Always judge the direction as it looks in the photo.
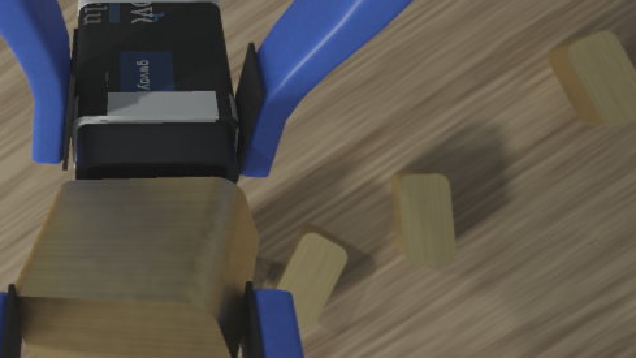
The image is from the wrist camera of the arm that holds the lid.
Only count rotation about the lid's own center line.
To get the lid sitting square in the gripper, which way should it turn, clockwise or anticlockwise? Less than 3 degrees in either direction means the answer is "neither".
clockwise
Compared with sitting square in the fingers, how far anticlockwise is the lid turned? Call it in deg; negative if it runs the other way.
18
